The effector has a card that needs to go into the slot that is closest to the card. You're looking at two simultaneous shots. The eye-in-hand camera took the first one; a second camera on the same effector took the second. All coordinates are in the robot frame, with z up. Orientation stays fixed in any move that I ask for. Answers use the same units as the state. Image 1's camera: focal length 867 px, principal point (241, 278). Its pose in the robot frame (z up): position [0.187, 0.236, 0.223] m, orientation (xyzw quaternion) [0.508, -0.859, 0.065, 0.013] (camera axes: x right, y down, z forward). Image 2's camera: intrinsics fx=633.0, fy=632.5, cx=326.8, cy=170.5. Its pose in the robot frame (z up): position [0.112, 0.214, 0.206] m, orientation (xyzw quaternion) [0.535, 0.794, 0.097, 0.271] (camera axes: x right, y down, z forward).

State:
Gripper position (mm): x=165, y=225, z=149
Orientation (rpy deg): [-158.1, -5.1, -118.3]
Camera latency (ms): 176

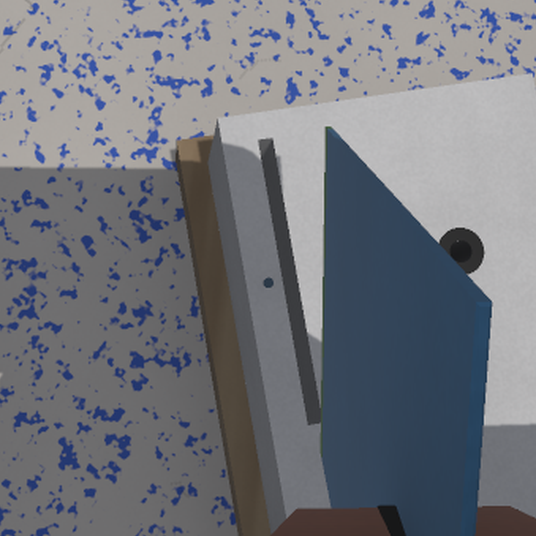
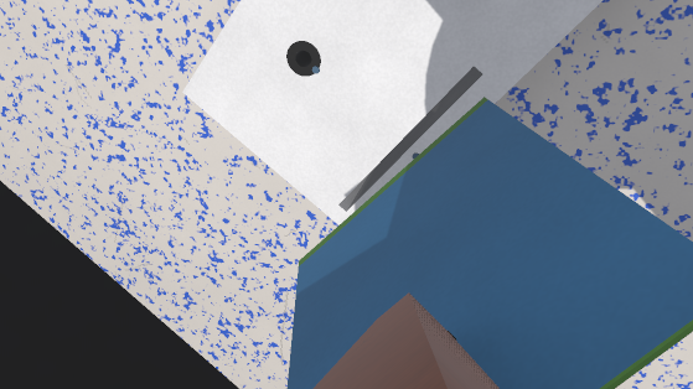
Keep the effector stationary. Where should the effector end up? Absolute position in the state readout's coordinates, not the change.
x=165, y=225, z=149
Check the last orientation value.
[-158.1, -5.1, -118.3]
